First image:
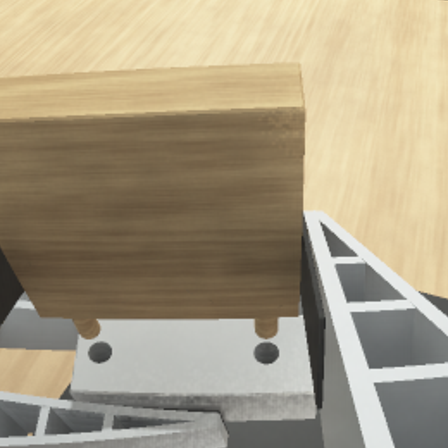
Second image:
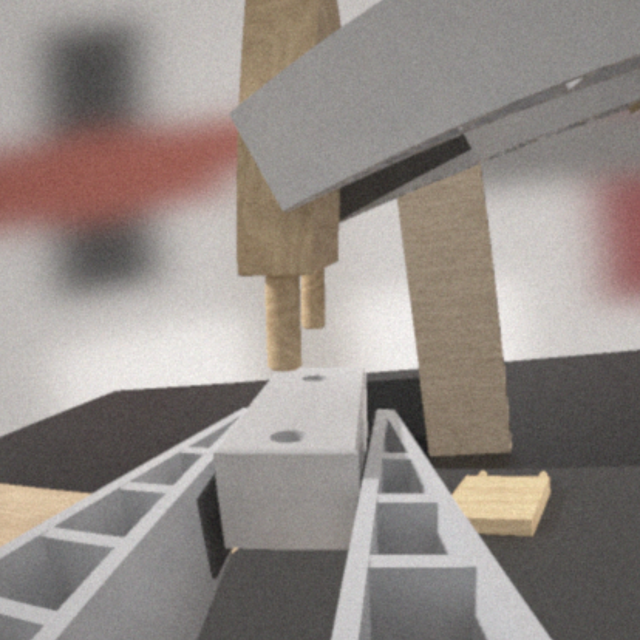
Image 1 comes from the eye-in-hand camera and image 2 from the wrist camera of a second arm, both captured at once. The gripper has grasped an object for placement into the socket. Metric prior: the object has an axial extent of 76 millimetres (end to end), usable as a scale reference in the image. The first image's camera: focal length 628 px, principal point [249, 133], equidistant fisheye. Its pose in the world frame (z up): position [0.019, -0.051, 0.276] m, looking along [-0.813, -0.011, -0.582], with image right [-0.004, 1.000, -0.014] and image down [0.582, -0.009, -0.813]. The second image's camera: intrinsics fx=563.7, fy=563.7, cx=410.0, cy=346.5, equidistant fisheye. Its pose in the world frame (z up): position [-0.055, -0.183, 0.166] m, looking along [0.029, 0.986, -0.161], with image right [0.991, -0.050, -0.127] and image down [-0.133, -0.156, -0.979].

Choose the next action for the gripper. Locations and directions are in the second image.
It's lined up and straight, so slide it straight in.
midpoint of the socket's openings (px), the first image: [181, 353]
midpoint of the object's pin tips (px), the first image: [176, 331]
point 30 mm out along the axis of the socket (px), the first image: [166, 292]
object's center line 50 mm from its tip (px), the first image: [140, 199]
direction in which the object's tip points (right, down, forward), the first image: [0.04, 0.73, 0.69]
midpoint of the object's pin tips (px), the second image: [301, 344]
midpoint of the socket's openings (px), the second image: [304, 402]
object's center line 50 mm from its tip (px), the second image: [302, 97]
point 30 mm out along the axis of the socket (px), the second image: [299, 255]
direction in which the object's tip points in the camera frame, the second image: [-0.01, 0.98, 0.18]
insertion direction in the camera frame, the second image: [0.00, 0.99, 0.17]
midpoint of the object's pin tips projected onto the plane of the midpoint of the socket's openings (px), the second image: [304, 401]
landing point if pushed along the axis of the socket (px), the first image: [182, 353]
